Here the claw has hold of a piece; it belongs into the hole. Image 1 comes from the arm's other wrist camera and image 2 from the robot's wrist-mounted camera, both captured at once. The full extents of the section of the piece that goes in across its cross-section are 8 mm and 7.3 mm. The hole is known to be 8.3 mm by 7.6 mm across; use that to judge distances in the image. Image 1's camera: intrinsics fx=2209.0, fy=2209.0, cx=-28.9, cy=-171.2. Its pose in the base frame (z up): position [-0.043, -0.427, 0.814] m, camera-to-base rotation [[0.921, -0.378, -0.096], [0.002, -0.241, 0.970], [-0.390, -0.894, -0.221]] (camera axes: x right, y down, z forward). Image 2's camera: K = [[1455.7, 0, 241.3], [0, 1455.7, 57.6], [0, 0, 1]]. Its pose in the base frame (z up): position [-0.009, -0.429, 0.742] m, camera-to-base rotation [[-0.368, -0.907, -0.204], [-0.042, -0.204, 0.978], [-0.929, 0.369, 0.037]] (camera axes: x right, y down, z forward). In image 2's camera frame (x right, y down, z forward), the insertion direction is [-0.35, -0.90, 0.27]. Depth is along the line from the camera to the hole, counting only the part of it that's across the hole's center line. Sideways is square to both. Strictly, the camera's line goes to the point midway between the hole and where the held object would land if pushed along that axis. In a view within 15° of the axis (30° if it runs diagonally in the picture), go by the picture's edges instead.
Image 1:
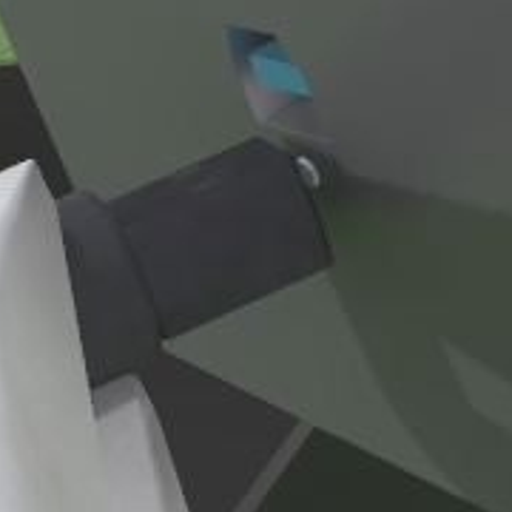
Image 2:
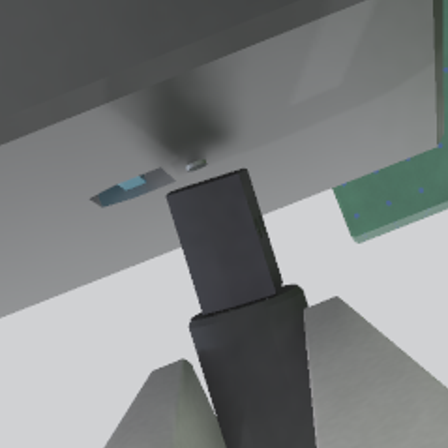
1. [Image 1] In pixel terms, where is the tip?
x=294, y=195
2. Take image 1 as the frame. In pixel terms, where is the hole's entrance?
x=272, y=82
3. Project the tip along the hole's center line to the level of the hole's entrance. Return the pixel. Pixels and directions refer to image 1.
x=318, y=179
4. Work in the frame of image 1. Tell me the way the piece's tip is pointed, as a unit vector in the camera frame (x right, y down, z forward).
[0.91, -0.37, 0.18]
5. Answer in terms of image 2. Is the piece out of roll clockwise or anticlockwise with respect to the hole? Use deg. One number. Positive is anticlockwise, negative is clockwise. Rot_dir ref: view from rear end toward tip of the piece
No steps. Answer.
3
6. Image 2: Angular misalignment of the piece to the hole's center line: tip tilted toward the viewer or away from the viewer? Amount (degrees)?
Toward, 13°
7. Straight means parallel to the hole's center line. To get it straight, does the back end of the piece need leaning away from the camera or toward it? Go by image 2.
Toward the camera
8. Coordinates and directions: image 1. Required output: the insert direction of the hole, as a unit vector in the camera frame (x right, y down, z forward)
[0.82, -0.45, 0.37]
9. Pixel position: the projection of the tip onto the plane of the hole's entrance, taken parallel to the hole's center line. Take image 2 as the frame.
x=198, y=160
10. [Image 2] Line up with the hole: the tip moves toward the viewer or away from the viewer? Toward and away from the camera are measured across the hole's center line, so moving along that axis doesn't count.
Away
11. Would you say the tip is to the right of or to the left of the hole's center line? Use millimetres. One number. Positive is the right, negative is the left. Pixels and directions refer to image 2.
6.9
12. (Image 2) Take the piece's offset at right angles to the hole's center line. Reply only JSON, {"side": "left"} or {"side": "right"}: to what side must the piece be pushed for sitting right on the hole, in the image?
{"side": "left"}
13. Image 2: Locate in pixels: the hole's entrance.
x=132, y=188
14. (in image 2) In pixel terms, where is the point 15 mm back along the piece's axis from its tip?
x=253, y=332
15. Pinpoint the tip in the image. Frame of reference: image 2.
x=205, y=180
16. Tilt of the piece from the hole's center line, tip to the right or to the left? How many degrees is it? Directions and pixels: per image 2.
Right, 2°
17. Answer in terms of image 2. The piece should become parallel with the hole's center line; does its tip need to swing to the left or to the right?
Left
